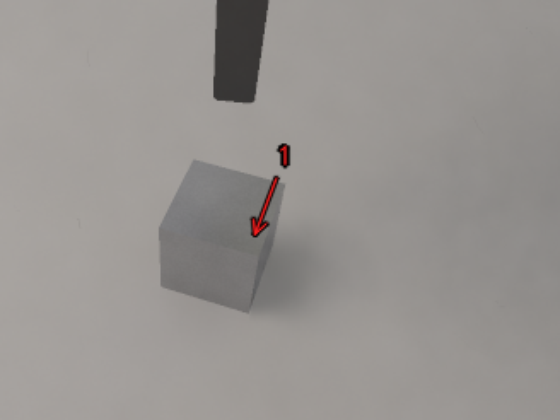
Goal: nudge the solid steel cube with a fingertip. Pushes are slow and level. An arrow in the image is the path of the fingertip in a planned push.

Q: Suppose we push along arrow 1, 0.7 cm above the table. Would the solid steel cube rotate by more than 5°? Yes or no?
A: Yes
